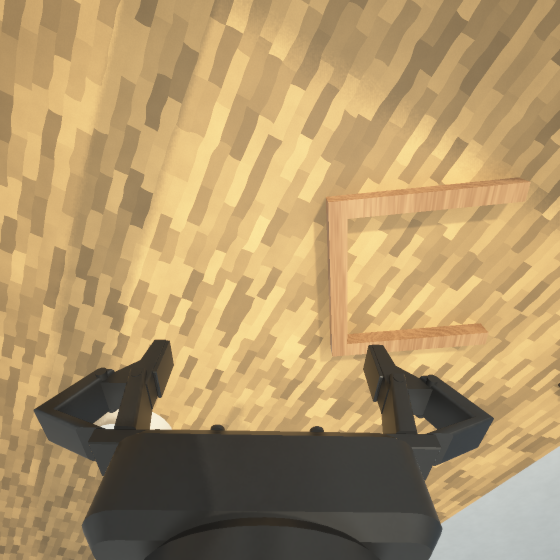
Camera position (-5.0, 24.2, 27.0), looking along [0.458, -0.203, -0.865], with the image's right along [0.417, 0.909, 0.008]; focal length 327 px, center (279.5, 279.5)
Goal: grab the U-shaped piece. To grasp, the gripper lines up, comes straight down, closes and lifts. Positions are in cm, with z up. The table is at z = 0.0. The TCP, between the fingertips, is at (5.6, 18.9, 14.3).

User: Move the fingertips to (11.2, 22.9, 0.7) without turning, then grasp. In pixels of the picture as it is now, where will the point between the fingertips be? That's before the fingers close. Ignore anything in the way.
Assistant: (337, 280)

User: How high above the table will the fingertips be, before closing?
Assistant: 0.7 cm

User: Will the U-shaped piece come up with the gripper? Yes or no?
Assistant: Yes

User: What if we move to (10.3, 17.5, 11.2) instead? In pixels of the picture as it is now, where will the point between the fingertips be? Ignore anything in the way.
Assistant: (281, 377)

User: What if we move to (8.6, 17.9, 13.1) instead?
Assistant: (277, 381)

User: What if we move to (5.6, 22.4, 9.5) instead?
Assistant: (322, 282)

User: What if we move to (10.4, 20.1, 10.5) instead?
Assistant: (317, 358)
